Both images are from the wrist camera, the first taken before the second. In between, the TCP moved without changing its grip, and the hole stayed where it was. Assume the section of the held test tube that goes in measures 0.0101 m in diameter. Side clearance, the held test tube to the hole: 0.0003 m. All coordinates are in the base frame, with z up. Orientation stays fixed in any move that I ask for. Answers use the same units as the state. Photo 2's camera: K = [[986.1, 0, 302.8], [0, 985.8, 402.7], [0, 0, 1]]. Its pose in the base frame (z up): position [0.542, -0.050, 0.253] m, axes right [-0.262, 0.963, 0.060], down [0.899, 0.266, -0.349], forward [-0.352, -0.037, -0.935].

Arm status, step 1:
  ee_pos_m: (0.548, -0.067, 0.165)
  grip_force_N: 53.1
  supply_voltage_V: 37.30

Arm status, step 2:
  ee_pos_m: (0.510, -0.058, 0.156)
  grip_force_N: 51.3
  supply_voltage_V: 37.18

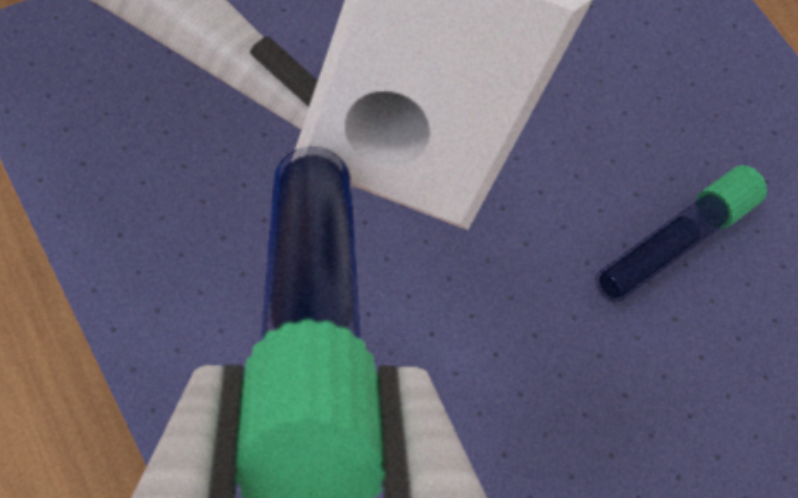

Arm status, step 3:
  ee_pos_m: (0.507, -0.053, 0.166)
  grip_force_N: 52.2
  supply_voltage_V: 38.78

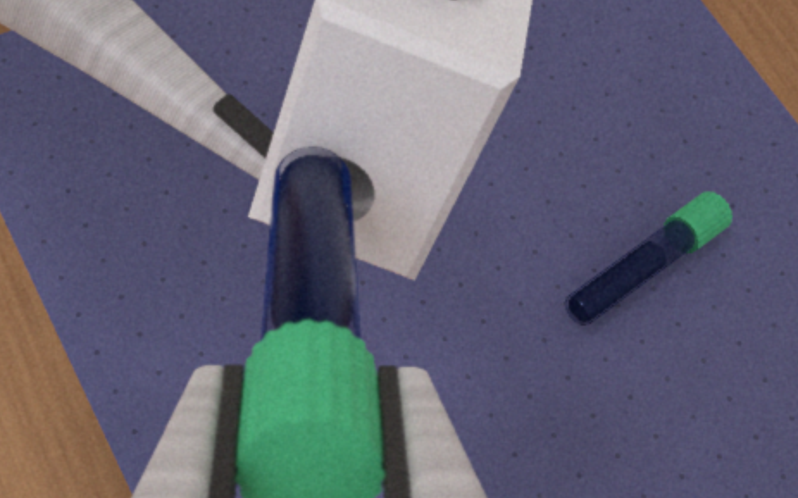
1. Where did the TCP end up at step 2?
(0.510, -0.058, 0.156)
